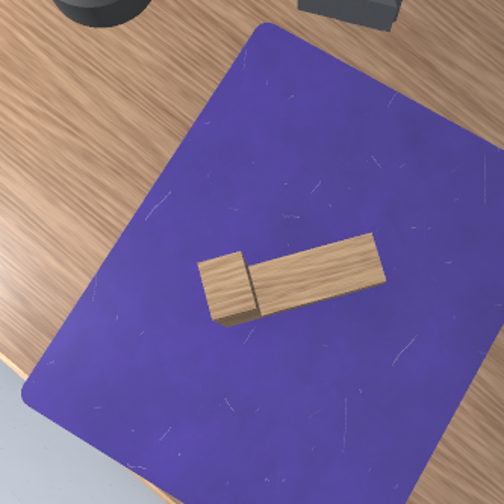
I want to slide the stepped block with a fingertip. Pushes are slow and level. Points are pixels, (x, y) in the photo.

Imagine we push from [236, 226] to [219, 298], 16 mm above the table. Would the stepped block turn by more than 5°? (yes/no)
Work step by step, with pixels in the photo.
In the photo, it goes mostly down.
The center of mass is at [271, 284].
The push's line passes left of the center of mass.
Pushing down, left of the center of mass, turns it counterclockwise.
Answer: yes
